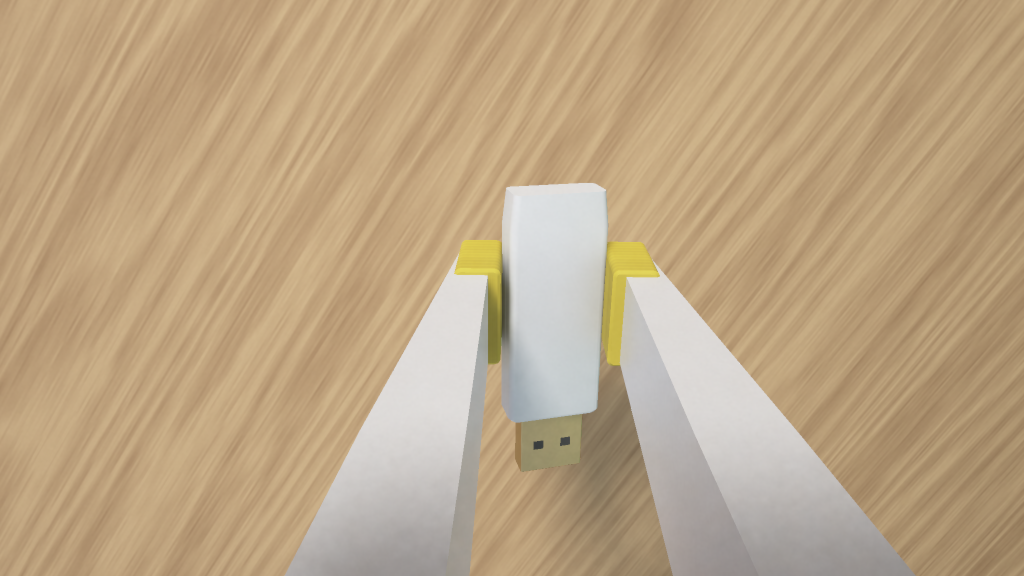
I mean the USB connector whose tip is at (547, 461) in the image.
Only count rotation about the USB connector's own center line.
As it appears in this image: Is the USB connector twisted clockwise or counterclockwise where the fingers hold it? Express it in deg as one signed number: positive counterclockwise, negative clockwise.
15

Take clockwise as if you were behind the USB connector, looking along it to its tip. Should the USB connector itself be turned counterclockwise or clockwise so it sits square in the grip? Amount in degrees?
15 deg clockwise

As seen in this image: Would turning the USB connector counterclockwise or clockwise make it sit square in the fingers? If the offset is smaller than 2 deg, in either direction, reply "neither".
Clockwise

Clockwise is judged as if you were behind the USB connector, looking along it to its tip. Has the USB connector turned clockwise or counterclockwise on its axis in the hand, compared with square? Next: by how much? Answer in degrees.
15 deg counterclockwise
